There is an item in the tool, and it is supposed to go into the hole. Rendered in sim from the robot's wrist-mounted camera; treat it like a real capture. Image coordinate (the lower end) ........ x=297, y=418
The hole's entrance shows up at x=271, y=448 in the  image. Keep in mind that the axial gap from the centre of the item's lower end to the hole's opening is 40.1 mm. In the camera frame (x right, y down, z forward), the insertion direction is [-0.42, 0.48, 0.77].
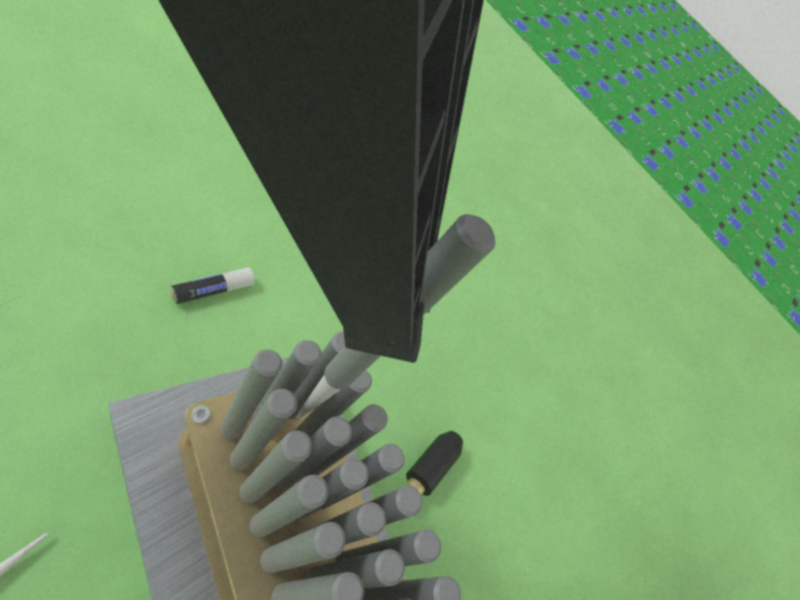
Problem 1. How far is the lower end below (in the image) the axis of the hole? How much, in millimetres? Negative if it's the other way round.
-0.1
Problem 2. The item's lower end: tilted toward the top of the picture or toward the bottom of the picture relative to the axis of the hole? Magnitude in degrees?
1° down
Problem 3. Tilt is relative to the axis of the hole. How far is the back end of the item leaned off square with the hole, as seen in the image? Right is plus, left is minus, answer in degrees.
2°
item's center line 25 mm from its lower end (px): x=323, y=391
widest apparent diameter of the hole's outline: 20 px
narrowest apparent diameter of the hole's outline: 19 px
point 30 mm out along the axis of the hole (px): x=290, y=427
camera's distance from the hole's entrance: 20.8 cm
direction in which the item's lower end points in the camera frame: [-0.45, 0.49, 0.75]
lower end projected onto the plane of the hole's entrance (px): x=271, y=448
